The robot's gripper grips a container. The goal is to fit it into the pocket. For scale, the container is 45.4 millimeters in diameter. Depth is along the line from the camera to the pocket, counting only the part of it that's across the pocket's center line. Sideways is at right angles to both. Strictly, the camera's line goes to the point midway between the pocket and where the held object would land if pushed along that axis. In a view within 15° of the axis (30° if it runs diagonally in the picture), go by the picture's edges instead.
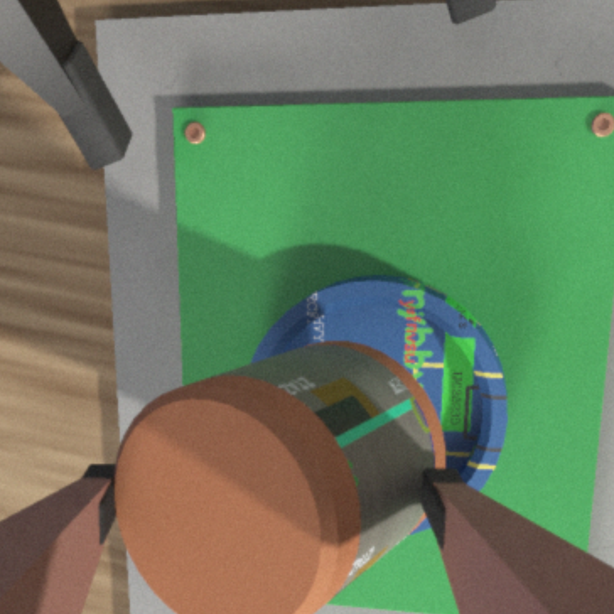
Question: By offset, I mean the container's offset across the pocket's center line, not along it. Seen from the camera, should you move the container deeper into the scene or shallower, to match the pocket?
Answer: Shallower
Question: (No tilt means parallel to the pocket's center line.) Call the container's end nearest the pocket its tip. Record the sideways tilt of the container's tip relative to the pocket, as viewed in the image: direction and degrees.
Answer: Right, 16°
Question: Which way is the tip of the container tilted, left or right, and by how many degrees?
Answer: Right, 16 degrees
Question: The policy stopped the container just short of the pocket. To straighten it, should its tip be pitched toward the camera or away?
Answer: Its tip should be pitched away from the camera.
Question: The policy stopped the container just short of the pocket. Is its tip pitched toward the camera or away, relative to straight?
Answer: Its tip is pitched toward the camera.
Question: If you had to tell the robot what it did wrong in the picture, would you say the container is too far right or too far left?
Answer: I'd say it's too far left.
